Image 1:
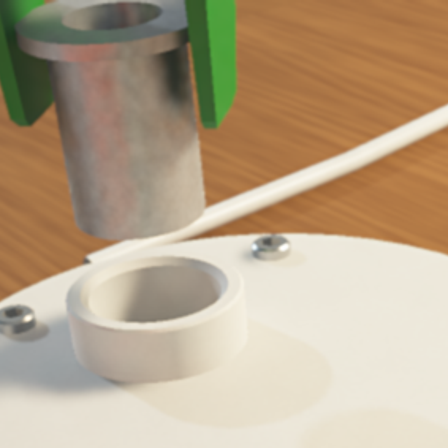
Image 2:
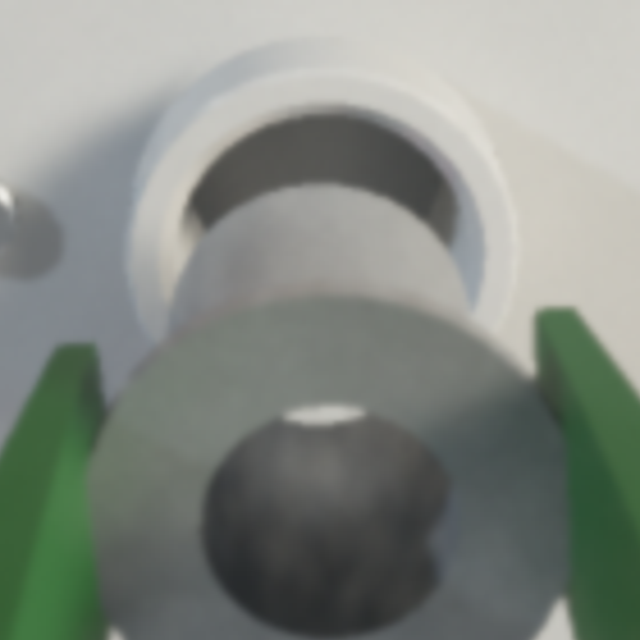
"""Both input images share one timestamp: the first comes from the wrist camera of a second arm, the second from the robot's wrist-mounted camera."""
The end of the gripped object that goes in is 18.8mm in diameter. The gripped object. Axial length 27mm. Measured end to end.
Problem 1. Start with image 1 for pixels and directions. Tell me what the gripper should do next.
Move the gripped object 0.6 mm to the right. Then guide it straight in.

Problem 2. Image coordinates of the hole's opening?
(154, 288)

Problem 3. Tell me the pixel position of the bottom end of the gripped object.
(140, 212)

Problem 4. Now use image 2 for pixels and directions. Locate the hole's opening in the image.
(322, 260)

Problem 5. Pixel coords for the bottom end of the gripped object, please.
(318, 326)

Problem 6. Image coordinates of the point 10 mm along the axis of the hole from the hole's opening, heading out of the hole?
(327, 314)

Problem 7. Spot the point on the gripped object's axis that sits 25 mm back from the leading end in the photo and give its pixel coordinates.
(328, 509)

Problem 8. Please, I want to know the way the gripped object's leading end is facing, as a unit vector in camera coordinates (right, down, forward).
[0.00, -0.35, 0.94]

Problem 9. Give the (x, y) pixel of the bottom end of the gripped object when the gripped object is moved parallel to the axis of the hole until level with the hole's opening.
(313, 261)

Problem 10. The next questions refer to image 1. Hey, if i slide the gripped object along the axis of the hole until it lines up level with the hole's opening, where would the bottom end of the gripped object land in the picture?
(150, 288)

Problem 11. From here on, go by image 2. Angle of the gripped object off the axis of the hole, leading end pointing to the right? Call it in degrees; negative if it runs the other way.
1

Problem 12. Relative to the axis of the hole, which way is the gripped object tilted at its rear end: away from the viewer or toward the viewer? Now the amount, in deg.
0°
